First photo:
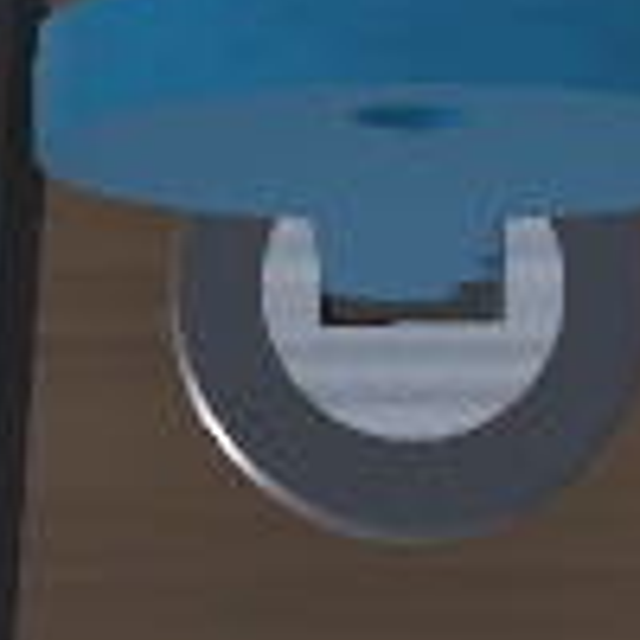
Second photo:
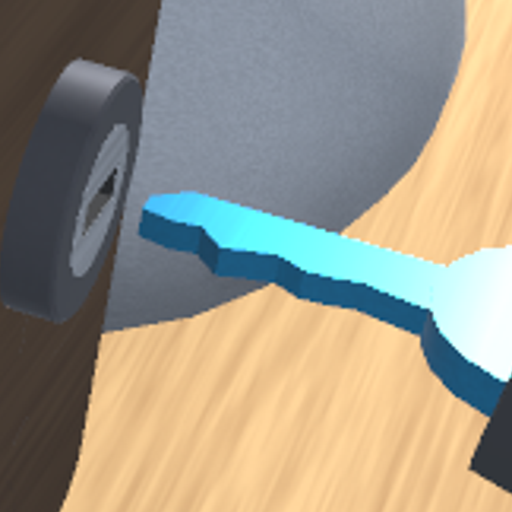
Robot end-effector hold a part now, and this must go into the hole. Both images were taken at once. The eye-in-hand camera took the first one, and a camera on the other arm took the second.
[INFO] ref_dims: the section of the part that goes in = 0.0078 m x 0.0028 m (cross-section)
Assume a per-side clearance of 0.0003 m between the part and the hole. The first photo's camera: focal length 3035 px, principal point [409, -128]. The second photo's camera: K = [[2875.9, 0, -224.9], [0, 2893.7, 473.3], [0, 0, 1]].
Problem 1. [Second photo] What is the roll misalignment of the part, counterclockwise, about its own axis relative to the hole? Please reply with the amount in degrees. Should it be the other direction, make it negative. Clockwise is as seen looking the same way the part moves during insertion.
0

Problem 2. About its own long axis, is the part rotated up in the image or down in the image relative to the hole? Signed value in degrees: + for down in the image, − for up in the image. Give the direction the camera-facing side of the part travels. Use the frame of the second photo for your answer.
0

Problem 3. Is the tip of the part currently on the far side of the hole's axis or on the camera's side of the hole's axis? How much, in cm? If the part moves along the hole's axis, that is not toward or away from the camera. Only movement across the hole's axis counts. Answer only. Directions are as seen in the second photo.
far side, 0.01 cm

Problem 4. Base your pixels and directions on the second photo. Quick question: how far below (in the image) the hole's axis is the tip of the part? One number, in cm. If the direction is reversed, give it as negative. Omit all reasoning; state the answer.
0.02

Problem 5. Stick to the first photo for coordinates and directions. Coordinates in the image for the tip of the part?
[414, 270]

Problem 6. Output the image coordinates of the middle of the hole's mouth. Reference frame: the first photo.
[413, 286]

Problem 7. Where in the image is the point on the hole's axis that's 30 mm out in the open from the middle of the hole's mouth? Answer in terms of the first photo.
[412, 176]

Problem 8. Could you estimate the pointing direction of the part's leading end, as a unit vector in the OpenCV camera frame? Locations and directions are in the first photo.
[0.00, 0.27, 0.96]

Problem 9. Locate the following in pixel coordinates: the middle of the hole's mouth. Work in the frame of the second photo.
[99, 200]

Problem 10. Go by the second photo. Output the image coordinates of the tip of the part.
[144, 215]

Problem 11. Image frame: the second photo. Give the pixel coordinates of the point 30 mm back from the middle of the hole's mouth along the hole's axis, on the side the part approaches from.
[435, 299]

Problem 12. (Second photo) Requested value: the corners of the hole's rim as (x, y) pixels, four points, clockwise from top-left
[118, 162], [112, 196], [81, 239], [87, 204]

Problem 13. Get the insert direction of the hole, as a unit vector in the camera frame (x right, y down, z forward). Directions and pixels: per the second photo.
[-0.91, -0.30, 0.28]

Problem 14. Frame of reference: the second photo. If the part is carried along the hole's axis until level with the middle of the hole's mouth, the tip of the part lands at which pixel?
[99, 202]

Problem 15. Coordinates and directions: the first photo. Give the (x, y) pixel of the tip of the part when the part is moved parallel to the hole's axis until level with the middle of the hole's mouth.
[414, 283]
